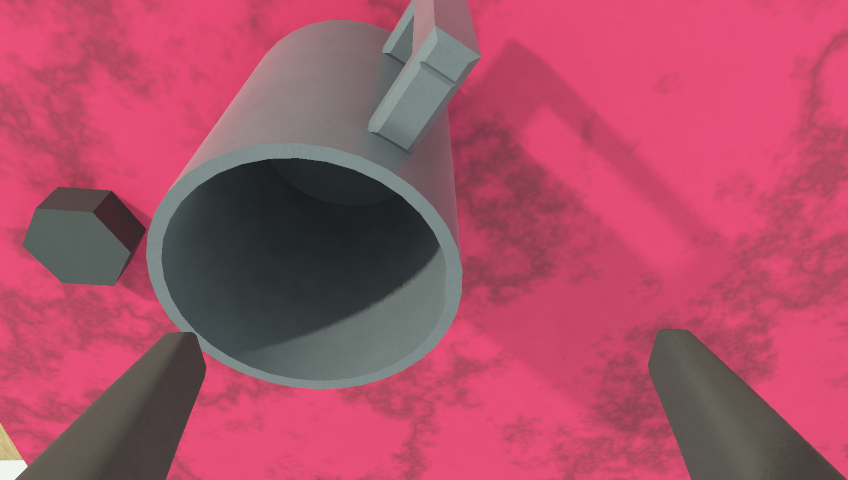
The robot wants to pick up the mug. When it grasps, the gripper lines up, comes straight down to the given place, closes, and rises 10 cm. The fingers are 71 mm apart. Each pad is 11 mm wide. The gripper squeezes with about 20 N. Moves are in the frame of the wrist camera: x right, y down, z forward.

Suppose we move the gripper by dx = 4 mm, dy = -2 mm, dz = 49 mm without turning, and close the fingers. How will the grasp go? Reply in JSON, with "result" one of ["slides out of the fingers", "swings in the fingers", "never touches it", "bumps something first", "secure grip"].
{"result": "never touches it"}
